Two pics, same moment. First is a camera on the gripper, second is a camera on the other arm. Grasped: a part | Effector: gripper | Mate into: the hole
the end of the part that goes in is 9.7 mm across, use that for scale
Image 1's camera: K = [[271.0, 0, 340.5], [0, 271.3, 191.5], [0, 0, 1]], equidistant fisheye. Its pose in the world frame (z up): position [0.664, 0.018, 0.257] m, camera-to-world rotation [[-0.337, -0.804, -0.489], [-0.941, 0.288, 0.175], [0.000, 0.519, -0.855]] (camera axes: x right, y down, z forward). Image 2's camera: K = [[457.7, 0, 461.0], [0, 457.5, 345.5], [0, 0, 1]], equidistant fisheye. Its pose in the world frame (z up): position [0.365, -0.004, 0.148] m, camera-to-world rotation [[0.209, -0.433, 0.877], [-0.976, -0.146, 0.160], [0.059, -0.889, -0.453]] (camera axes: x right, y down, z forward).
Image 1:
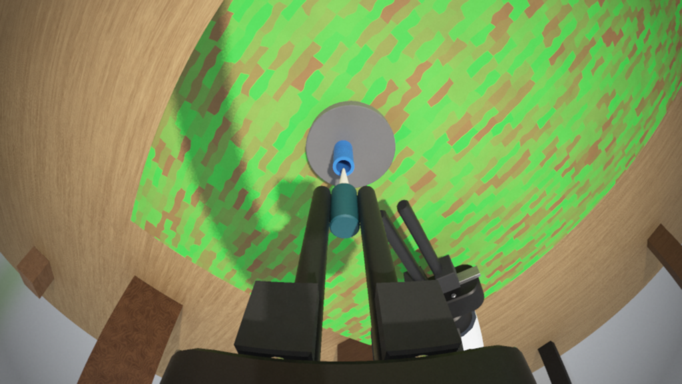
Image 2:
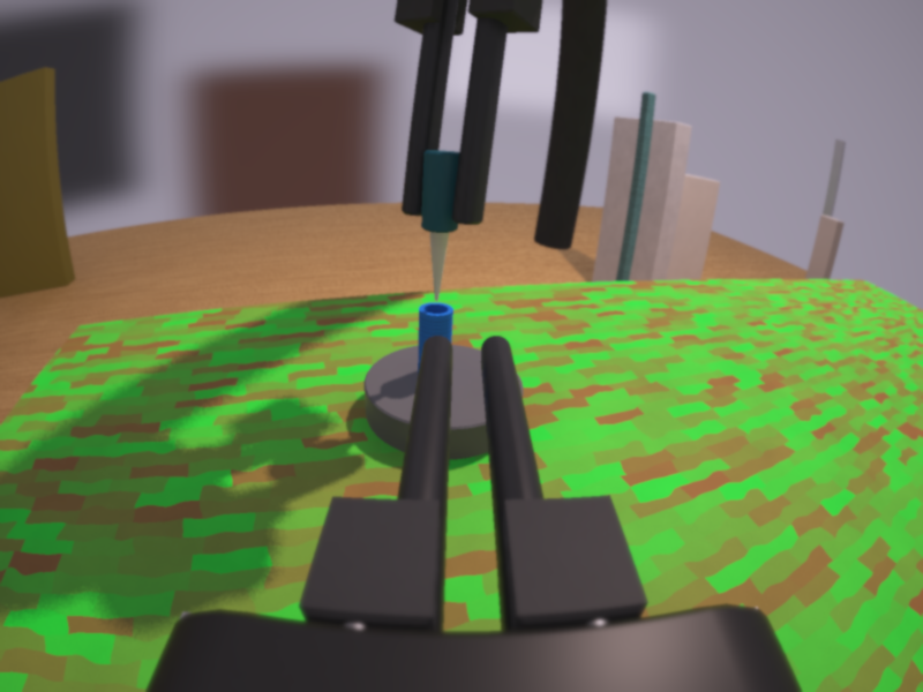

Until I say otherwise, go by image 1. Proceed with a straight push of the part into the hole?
Yes. It's lined up and straight, so guide it straight in.
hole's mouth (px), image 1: [343, 166]
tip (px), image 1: [343, 169]
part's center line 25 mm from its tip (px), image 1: [343, 185]
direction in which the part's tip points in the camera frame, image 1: [0.00, -0.52, 0.85]
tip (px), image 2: [436, 300]
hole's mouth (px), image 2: [436, 308]
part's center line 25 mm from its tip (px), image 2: [438, 252]
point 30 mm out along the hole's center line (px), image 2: [438, 251]
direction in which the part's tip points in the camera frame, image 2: [-0.06, 0.89, 0.45]
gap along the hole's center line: 4.8 mm
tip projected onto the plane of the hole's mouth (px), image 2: [436, 308]
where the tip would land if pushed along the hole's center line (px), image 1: [343, 166]
